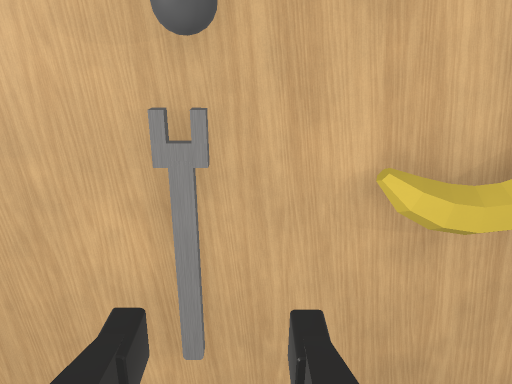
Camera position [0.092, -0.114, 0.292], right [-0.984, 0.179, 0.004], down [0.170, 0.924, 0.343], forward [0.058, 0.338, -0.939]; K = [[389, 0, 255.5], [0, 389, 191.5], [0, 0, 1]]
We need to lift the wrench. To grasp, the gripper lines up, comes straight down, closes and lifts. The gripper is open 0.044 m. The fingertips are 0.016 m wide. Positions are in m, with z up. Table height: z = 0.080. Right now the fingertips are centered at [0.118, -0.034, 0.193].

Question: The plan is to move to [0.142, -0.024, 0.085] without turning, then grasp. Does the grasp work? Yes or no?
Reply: Yes

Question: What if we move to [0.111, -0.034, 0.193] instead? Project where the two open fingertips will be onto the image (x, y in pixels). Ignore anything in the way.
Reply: [167, 329] and [308, 331]

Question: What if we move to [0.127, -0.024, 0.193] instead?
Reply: [126, 360] and [263, 362]
